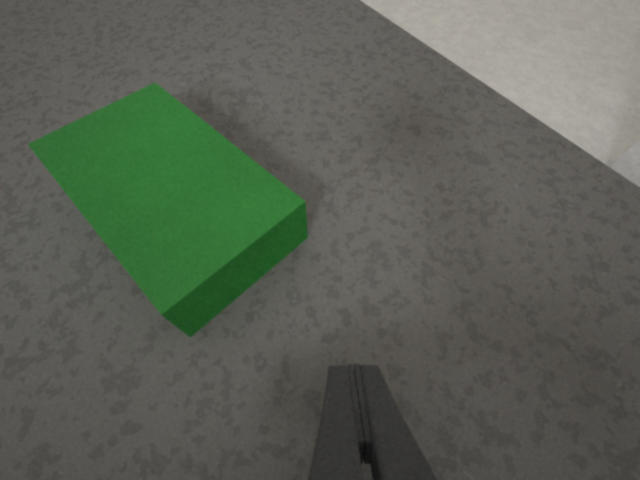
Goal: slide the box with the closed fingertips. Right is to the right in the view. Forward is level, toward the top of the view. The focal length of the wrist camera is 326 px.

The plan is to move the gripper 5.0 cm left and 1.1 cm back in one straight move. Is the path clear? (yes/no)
yes

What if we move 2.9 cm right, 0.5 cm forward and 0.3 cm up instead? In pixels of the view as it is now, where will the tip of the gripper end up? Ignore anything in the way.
(447, 352)

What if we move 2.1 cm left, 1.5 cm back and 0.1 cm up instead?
(281, 429)
